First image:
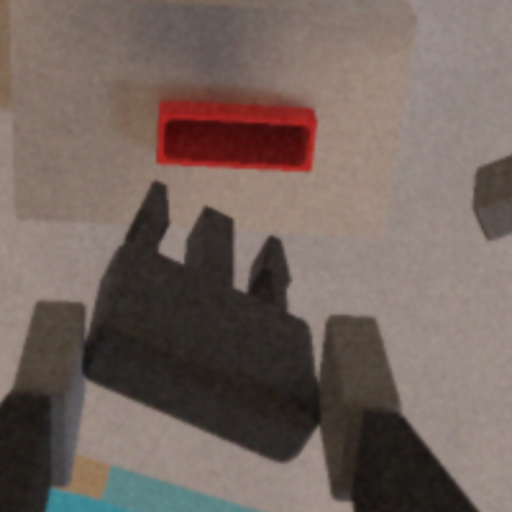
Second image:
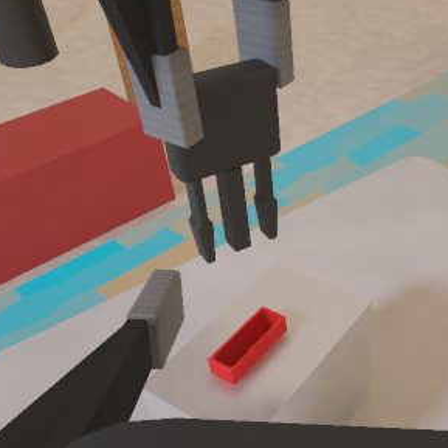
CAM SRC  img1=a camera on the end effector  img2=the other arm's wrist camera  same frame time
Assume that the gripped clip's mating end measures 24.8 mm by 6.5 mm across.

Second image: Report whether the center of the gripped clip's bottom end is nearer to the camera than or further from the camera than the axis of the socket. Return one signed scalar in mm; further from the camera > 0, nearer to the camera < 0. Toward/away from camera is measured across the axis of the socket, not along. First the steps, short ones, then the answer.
The second image: tip at [238, 244], socket at [247, 336]
The first image: tip at [209, 227], socket at [236, 142]
Let g be the gap along the axis, d the offset away from the second image's camera, and s the offset to the right in the second image
s ≈ 1.8 mm
In the second image it looks 26.7 mm out along the axis: 0.69 g + 0.72 d = 26.7
In the first image it looks -5.2 mm across the axis (right is positive): -0.81 d - 0.59 s = -5.2
Solving: g = 33.4 mm, d = 5.1 mm
=> 5.1

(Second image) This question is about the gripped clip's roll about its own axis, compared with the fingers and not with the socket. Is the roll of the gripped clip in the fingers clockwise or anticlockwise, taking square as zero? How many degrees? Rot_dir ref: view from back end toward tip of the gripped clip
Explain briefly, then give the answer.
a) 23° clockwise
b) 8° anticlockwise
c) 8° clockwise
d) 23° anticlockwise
Across its tip, its midline runs from [203, 258] to [272, 232]
Square in the fingers, that would run from [213, 265] to [262, 225]
So it's rolled about 23° clockwise
=> a

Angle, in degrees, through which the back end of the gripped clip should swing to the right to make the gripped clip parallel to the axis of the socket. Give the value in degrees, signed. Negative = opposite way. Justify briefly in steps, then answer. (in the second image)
Tip at [238, 244]
30 mm back along its center line: [225, 150]
If it were straight, that would be at [223, 151]
The difference has a component of 2.3 px to the right
At about 3.97 px/mm, that's 2.3 / 3.97 = 0.6 mm
Its back end leans asin(0.6 / 30) = 1° that way, so its tip points to the left
=> -1

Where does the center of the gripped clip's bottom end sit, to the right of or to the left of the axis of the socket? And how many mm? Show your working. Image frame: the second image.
Tip at [238, 244], socket at [247, 336]
Gap along the axis ≈ 33.1 mm
Pushed straight in, it lands at [251, 324]
Its miss has a component of 5.6 px to the right
Scale that way ≈ 3.12 px/mm
Offset = 5.6 / 3.12 = 1.8 mm
=> 1.8 mm right

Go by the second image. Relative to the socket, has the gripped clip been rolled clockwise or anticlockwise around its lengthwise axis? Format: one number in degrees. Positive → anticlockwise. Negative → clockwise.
-23

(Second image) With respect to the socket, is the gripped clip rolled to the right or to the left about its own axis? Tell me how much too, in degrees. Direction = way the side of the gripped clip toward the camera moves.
23° left
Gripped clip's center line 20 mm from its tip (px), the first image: [207, 285]
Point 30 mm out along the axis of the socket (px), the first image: [242, 207]
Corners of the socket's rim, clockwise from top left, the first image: [164, 118], [310, 125], [306, 166], [163, 159]
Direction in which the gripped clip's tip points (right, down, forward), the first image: [0.04, -0.50, 0.86]
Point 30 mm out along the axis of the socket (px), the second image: [235, 265]
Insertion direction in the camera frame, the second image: [0.02, 0.72, 0.69]
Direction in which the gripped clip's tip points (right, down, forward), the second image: [0.01, 0.74, 0.68]
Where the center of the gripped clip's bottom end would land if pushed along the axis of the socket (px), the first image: [208, 153]
